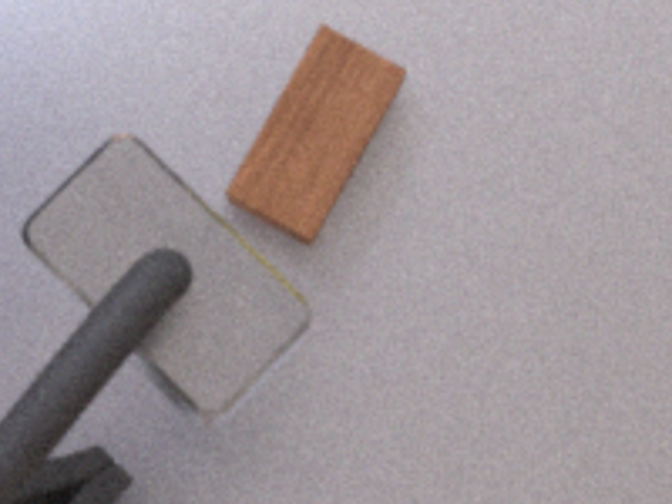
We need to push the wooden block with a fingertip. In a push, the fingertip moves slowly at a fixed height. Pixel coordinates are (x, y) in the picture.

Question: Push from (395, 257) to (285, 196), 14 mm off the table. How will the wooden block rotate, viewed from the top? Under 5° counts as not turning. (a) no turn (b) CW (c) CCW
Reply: b

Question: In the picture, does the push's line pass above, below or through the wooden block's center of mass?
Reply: Below it

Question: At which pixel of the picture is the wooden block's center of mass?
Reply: (316, 136)
